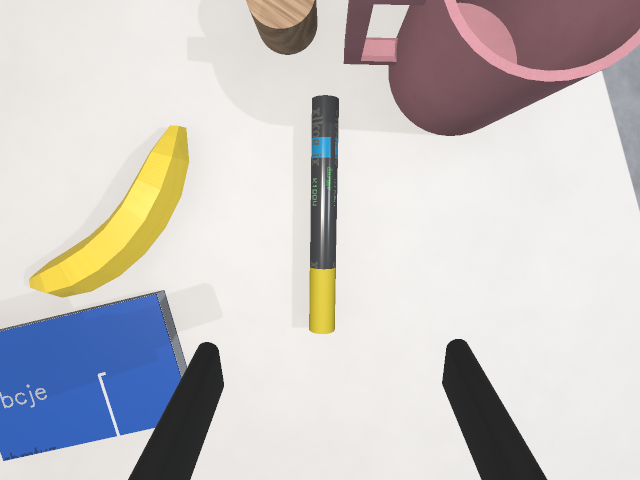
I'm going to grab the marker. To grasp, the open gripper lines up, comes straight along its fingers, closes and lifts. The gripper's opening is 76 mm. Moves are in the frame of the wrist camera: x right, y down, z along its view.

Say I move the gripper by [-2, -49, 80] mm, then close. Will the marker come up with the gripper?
No.
